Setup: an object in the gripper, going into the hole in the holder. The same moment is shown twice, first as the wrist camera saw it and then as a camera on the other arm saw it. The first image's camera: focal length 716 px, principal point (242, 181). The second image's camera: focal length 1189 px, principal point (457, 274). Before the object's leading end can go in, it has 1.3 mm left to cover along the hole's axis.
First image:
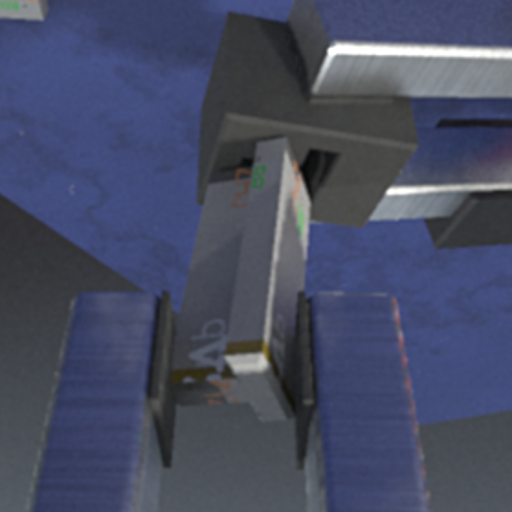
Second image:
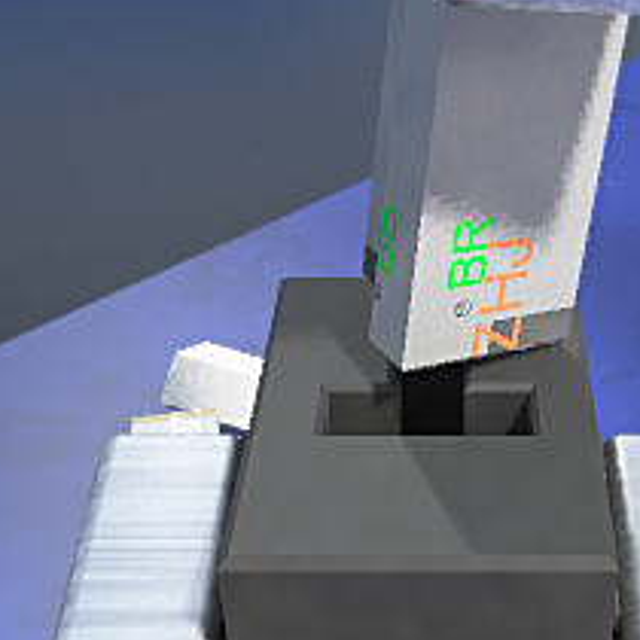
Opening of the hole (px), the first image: (282, 175)
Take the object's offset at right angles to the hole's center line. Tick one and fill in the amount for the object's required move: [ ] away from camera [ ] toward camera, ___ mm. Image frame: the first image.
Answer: Away from camera, 2.0 mm
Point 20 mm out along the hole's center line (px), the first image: (285, 259)
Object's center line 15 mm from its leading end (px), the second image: (455, 166)
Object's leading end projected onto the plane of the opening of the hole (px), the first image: (256, 169)
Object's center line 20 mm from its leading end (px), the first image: (245, 249)
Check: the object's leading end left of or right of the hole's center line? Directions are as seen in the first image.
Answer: Left
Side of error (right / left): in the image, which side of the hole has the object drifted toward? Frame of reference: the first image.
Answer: Left
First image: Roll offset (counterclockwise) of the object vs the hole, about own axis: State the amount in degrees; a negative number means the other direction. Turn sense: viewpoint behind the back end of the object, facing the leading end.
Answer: 32
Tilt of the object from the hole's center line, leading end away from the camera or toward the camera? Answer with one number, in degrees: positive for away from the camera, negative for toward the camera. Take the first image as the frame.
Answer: 9
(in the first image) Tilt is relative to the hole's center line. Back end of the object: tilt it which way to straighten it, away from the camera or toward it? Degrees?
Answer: Away from the camera, 9°
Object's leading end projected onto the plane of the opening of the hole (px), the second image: (435, 329)
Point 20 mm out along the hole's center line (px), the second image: (425, 169)
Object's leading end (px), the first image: (256, 174)
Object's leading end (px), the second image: (434, 317)
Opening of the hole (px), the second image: (429, 366)
